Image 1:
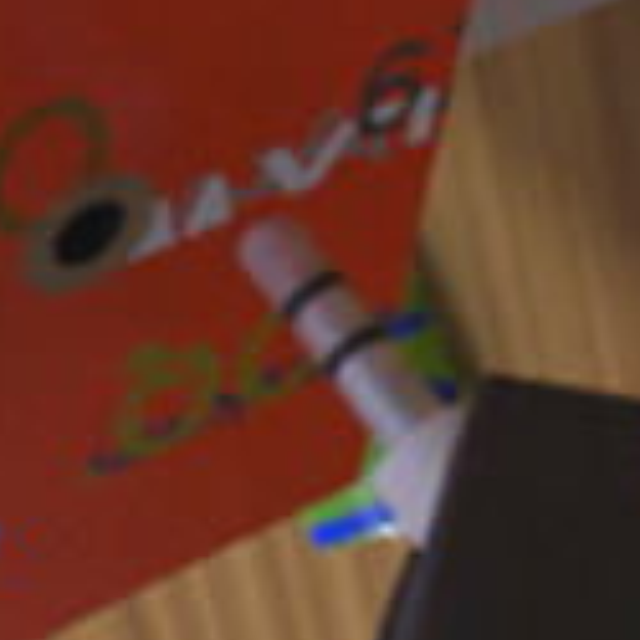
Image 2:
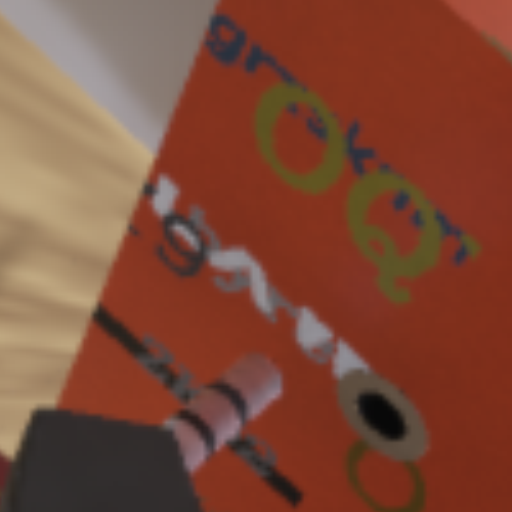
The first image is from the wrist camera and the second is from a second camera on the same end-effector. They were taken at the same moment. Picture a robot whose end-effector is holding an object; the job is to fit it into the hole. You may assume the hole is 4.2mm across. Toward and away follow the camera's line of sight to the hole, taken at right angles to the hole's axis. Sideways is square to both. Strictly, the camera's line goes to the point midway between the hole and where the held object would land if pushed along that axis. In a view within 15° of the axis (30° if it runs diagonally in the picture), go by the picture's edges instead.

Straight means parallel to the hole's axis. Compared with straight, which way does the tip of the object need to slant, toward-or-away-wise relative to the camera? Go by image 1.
Away from the camera

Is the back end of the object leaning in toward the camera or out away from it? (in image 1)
away

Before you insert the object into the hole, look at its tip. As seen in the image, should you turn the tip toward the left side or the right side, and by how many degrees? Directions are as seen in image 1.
The left side, 3 degrees

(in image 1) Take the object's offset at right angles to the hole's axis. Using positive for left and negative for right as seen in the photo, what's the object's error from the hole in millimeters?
-6.4 mm

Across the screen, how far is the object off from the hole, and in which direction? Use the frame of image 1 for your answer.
6.4 mm to the right

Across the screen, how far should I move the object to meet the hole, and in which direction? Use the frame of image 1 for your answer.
6.4 mm to the left

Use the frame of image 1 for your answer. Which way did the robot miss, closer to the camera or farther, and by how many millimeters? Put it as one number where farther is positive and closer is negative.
+4.0 mm

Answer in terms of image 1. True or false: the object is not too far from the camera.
False
